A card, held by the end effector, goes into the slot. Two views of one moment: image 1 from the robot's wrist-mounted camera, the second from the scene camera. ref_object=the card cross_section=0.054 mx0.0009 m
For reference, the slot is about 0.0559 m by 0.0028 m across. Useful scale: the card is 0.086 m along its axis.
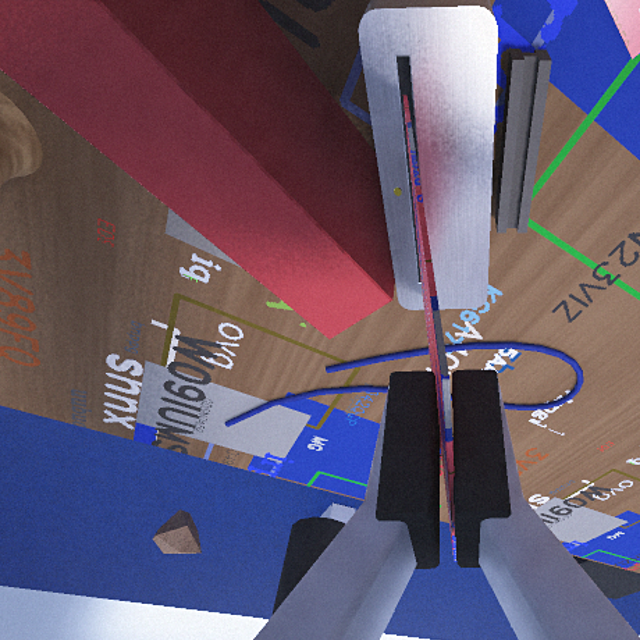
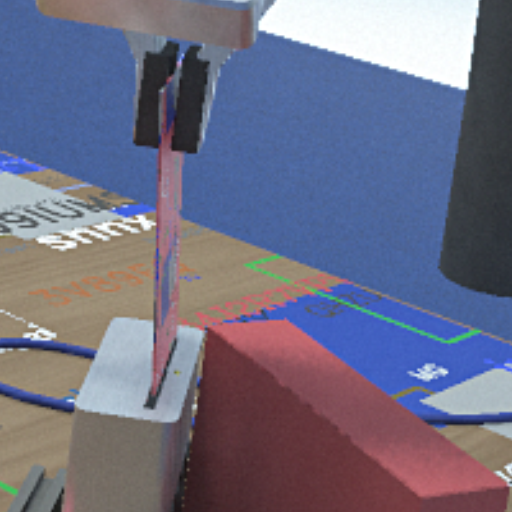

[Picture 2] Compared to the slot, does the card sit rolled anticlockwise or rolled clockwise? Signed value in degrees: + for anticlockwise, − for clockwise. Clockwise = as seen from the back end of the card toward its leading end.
0

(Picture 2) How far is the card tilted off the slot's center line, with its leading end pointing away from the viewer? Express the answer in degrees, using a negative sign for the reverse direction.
-1

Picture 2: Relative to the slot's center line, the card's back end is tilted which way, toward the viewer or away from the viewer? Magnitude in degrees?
1° away

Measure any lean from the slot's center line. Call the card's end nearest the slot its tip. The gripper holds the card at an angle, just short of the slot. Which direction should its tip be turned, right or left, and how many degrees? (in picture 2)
Left, 6 degrees

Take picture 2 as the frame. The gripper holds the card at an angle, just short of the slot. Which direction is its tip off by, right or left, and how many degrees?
Right, 6 degrees

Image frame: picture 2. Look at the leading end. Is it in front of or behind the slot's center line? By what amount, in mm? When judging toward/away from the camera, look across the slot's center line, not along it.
6 mm behind

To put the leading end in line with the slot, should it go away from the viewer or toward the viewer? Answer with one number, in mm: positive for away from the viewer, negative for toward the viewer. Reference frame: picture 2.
-6
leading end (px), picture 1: [416, 213]
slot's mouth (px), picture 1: [415, 190]
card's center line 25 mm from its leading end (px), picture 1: [423, 267]
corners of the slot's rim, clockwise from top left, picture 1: [396, 56], [409, 56], [428, 282], [419, 282]
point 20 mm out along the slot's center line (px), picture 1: [411, 231]
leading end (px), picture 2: [165, 362]
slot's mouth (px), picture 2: [161, 370]
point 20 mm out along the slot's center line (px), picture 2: [170, 305]
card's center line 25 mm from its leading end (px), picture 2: [167, 279]
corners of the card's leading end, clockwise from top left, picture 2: [174, 332], [177, 332], [155, 394], [152, 394]
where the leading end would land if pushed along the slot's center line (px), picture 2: [165, 363]
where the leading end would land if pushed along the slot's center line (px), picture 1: [416, 212]

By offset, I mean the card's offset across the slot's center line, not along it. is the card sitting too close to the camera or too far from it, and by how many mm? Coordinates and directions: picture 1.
too far from the camera, 6 mm

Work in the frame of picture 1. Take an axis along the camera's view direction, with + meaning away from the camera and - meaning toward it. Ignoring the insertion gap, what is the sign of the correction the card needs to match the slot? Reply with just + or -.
-
